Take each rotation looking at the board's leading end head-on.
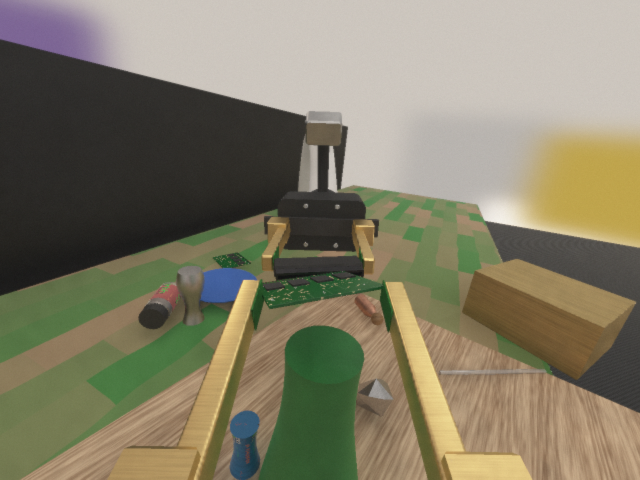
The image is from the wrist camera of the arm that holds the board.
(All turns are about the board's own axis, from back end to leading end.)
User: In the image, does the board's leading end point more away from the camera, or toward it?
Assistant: Away
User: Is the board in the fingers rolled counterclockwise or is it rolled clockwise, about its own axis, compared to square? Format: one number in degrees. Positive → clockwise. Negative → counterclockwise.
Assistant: 5
